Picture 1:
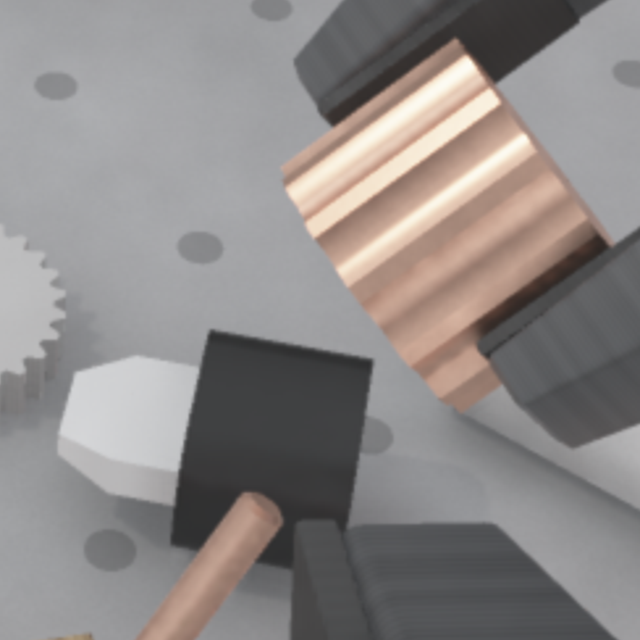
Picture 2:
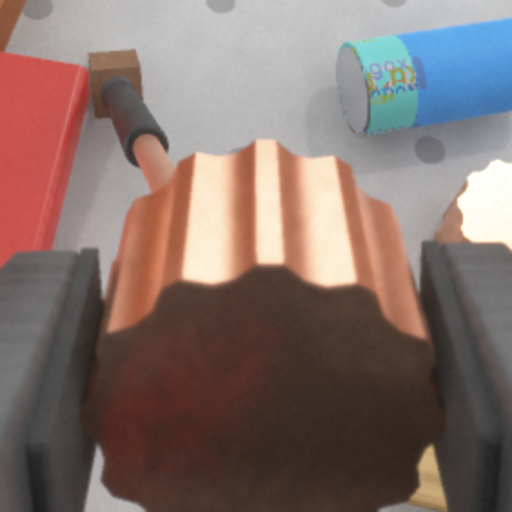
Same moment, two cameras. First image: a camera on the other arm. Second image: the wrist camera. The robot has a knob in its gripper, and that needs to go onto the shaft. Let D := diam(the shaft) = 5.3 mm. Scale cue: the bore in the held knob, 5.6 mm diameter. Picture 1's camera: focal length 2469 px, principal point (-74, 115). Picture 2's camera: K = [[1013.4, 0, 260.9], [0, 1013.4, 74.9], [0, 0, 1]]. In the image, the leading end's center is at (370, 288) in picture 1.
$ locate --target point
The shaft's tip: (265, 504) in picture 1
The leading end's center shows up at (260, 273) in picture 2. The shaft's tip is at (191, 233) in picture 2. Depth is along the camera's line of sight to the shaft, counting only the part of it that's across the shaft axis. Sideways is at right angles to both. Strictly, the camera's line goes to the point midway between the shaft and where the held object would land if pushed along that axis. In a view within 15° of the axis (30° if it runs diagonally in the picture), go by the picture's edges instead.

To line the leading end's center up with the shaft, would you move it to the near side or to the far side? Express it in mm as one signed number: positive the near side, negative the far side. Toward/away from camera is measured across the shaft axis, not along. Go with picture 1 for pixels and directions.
0.2
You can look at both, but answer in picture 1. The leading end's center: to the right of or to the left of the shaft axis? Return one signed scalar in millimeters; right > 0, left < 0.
-4.5
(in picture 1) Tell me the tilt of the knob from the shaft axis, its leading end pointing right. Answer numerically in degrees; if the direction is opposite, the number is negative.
-18
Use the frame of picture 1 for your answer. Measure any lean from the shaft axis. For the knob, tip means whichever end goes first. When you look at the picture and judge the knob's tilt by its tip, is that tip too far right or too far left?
The tip is too far left.
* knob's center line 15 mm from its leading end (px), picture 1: (488, 204)
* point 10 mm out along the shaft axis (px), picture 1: (318, 433)
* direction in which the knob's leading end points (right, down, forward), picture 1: [-0.77, 0.60, 0.21]
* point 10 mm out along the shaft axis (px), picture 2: (202, 254)
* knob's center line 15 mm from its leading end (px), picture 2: (262, 363)
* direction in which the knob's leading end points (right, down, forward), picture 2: [-0.01, -0.38, 0.93]
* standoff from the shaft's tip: 26.1 mm
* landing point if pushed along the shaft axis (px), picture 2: (220, 214)
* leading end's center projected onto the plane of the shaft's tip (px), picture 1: (231, 477)
